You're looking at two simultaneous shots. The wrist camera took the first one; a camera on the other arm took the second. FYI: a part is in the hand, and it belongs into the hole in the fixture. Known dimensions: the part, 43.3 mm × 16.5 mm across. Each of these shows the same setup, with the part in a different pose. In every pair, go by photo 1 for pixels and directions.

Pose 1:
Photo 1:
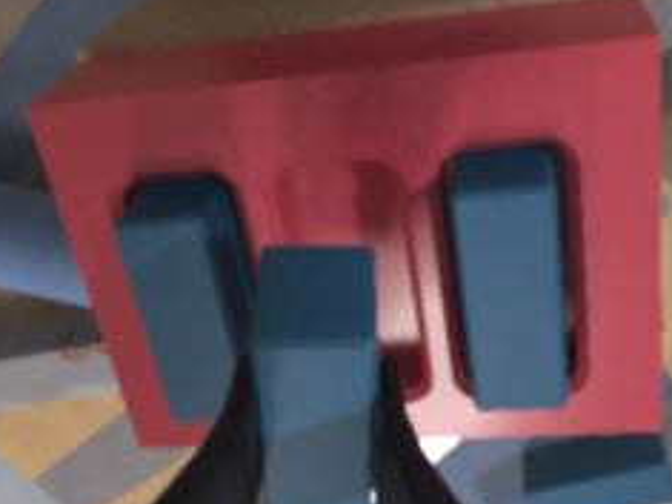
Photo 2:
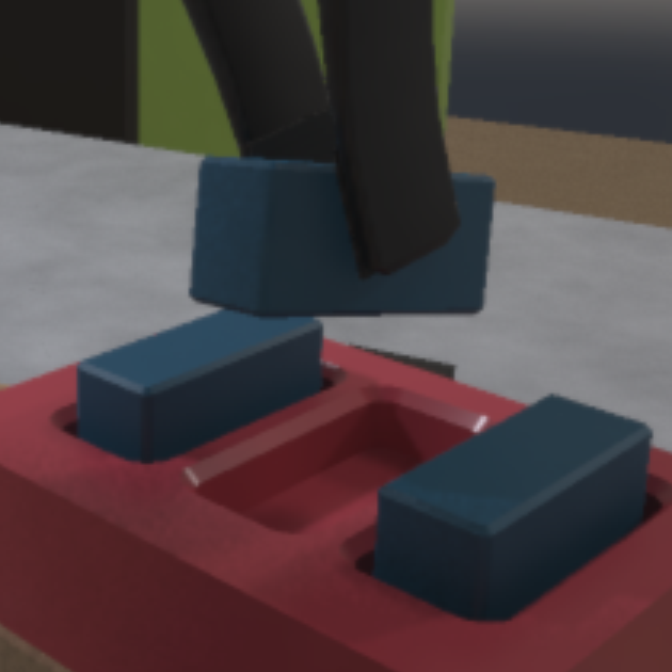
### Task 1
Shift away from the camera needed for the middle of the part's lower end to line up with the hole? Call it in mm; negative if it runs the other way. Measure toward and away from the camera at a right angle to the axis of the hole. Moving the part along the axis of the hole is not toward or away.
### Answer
3
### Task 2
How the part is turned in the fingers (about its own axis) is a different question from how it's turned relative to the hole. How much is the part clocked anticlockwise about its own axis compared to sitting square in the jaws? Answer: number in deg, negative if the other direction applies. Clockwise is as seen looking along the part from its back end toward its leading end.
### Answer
0
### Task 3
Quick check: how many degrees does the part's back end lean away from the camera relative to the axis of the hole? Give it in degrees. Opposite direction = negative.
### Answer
9
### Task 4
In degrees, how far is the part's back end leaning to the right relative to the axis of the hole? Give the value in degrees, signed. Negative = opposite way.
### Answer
10
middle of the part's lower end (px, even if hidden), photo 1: (320, 348)

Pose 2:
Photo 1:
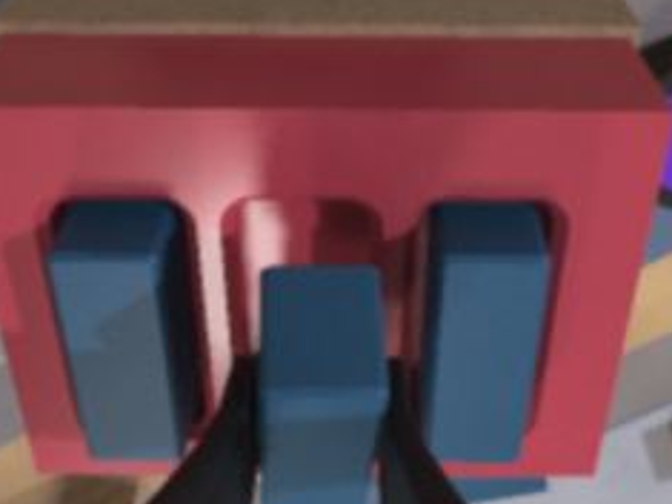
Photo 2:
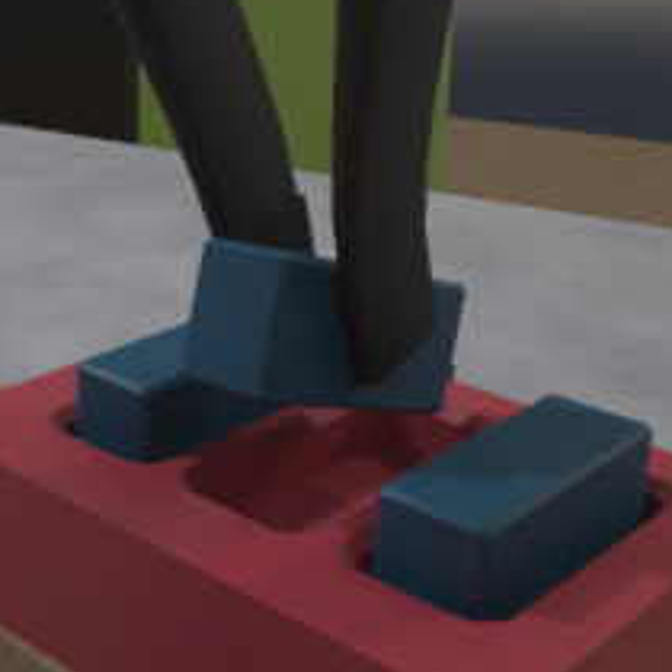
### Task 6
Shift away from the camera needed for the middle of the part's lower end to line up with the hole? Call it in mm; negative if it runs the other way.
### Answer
5
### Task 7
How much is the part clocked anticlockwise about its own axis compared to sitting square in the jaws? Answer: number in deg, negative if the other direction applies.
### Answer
-4
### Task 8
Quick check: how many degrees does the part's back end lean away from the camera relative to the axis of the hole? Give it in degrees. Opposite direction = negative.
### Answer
19
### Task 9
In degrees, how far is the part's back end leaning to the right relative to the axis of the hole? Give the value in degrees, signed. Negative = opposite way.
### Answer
5
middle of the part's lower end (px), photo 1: (313, 344)

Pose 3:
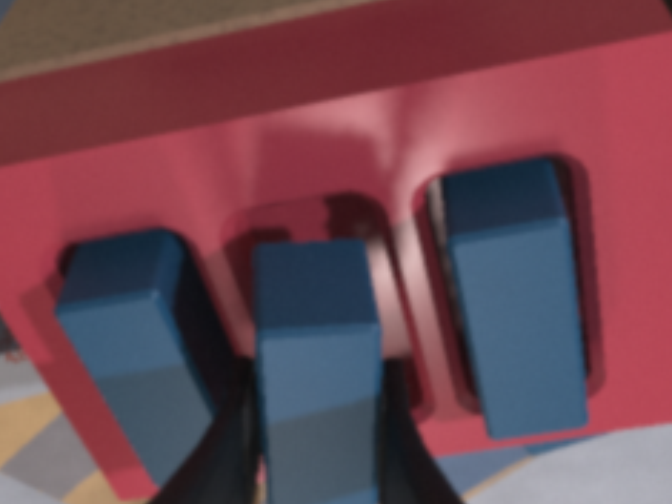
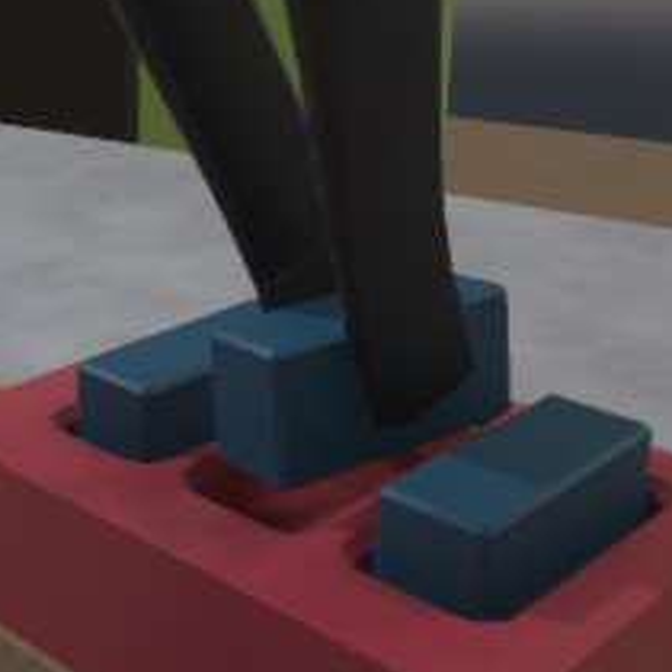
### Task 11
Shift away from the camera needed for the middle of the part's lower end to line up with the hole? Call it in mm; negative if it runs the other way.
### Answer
-1
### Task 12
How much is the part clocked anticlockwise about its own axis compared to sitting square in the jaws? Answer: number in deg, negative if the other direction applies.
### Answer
0
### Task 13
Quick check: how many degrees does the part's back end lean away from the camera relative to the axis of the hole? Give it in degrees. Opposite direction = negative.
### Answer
-3
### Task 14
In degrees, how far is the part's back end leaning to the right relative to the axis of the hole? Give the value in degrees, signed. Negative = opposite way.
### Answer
6
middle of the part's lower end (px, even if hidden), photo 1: (311, 349)

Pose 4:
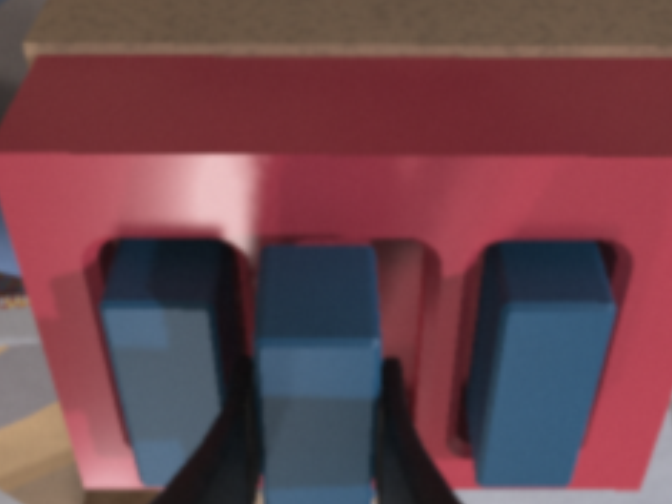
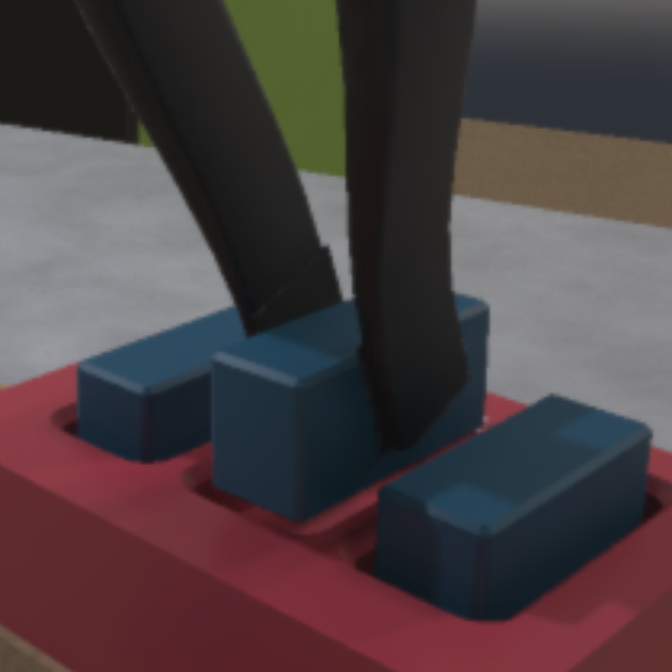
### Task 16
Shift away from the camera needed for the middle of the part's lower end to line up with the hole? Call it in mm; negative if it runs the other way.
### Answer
6
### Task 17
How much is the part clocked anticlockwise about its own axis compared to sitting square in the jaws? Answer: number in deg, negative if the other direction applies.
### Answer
-1
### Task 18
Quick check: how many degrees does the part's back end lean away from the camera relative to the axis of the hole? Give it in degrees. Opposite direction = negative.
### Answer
0
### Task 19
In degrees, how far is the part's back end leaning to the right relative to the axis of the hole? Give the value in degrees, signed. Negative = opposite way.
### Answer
2
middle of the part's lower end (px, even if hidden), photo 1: (317, 348)

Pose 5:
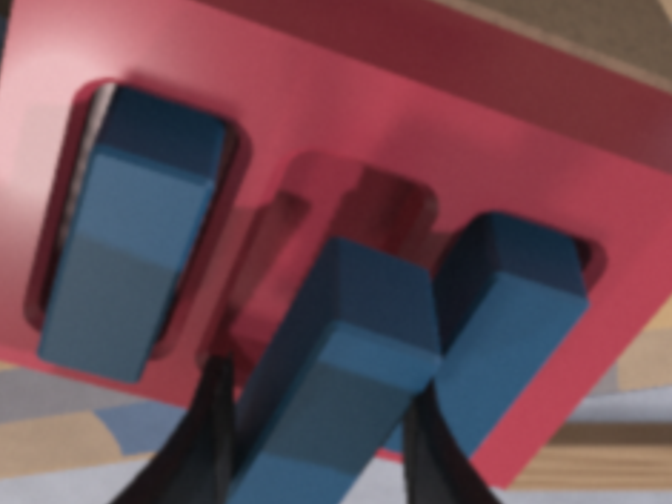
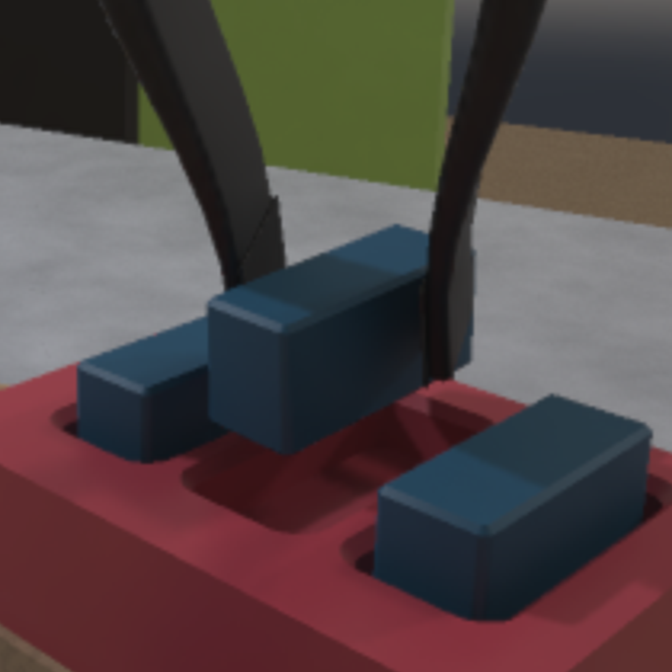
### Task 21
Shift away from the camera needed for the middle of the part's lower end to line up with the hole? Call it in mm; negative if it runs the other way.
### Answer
-7
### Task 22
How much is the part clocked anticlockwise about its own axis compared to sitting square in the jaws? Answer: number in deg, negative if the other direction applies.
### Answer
-25
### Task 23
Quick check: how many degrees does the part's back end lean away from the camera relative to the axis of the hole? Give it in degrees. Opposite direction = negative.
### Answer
-4
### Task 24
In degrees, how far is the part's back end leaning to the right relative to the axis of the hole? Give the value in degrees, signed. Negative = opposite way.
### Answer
1
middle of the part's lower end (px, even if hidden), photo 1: (320, 349)
